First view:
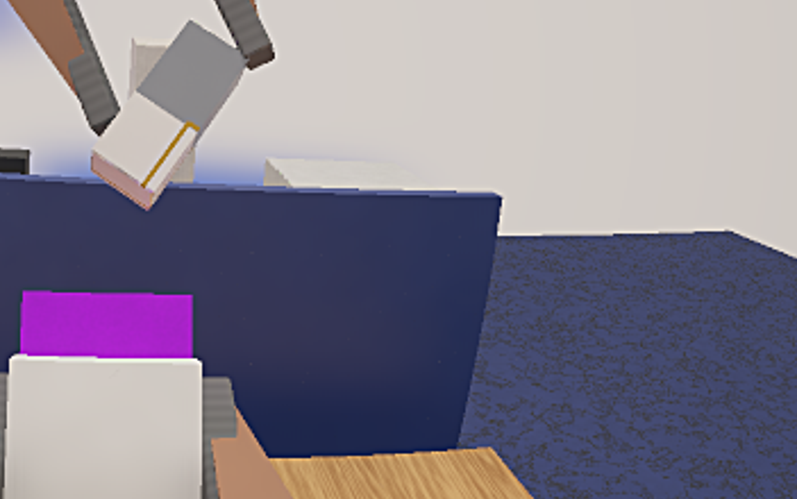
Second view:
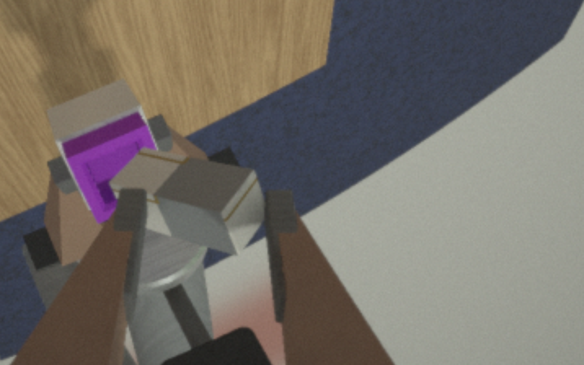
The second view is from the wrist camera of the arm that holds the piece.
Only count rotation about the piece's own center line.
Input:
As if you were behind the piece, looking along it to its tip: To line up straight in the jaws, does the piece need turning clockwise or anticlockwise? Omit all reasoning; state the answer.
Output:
Clockwise

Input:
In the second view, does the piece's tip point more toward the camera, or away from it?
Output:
Away

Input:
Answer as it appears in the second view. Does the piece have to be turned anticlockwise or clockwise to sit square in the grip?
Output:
Clockwise

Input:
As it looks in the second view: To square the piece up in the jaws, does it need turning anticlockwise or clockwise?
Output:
Clockwise

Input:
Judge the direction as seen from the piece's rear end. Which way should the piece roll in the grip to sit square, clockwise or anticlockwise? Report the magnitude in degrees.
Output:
29° clockwise
